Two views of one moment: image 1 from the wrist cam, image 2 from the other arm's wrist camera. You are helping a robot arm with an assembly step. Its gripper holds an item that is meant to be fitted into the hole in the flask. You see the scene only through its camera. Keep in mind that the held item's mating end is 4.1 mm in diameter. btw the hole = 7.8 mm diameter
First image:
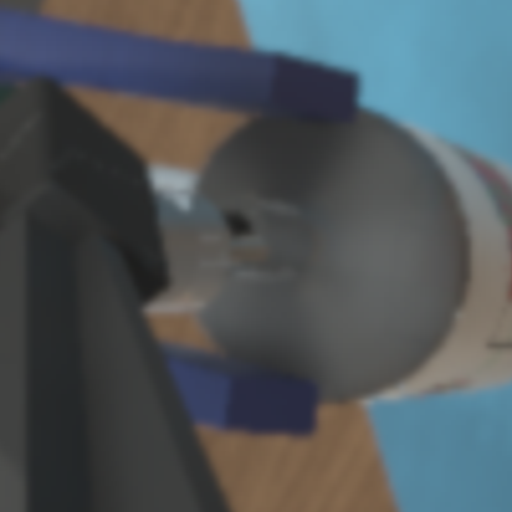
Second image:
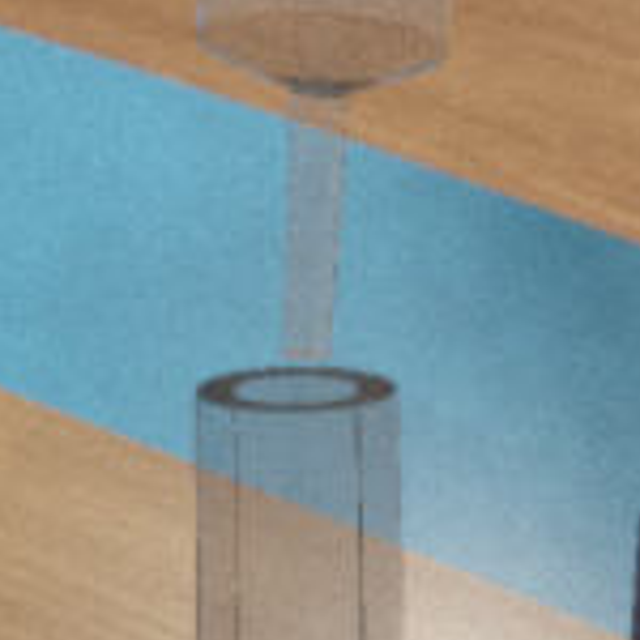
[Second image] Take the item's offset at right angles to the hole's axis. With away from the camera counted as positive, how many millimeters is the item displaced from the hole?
7.2 mm

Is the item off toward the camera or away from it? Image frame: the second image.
away

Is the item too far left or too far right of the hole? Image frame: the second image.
right

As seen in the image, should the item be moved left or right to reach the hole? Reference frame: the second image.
Left

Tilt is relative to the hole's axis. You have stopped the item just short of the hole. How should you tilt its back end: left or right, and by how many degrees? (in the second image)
Left, 5°

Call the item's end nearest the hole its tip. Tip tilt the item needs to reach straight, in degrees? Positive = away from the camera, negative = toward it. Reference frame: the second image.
-7°

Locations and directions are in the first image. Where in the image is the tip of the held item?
(259, 250)

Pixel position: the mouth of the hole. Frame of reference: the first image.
(229, 234)

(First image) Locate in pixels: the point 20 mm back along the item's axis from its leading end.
(184, 249)

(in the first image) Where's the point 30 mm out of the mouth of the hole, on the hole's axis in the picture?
(138, 220)

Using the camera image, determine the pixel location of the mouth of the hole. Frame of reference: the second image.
(295, 390)

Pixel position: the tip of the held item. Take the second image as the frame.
(304, 355)

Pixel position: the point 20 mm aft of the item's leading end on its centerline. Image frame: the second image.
(321, 63)

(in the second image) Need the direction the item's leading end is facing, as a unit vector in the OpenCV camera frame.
[-0.07, 1.00, 0.02]

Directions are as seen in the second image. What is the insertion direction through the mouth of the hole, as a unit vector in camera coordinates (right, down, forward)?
[0.00, 0.99, -0.10]

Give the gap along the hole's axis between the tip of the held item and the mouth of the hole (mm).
4.0 mm

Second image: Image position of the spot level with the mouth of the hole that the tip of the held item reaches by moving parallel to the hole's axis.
(306, 414)

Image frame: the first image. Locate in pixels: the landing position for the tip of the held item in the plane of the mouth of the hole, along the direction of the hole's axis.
(270, 251)

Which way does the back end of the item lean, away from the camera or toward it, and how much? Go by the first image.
Away from the camera, 7 degrees.

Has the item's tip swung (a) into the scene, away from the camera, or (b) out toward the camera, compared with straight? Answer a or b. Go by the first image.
b
